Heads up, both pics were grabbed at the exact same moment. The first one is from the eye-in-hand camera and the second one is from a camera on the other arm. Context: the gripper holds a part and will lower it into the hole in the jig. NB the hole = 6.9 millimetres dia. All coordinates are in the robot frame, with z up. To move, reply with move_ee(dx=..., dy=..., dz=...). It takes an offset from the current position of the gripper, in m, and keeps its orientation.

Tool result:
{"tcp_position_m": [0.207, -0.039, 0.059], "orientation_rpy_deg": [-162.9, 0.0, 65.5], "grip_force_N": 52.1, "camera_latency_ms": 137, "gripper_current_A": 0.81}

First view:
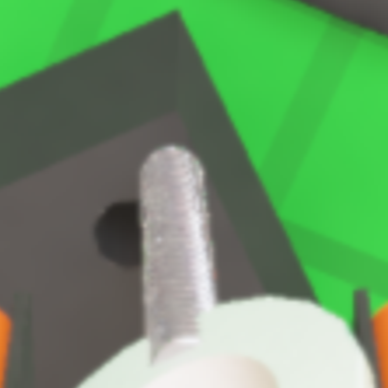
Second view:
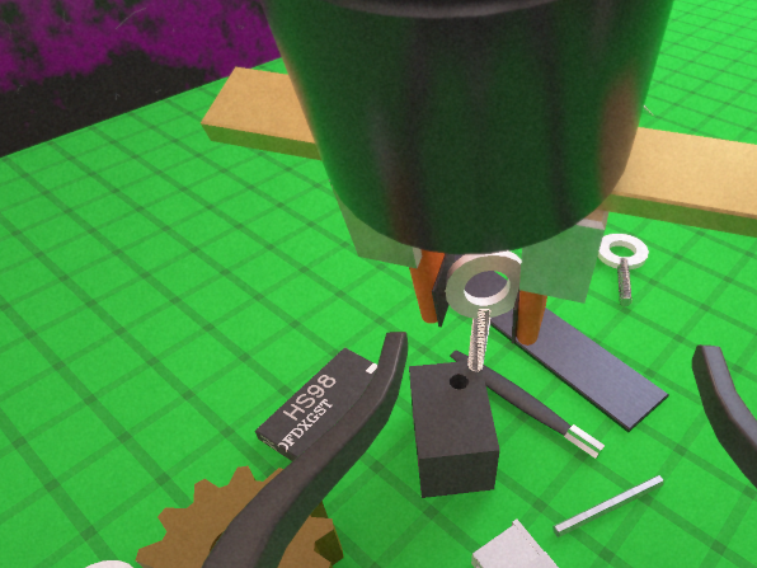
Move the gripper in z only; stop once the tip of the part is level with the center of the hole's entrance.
move_ee(dx=0.000, dy=0.000, dz=-0.002)
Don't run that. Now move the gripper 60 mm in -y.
move_ee(dx=0.000, dy=-0.060, dz=0.000)
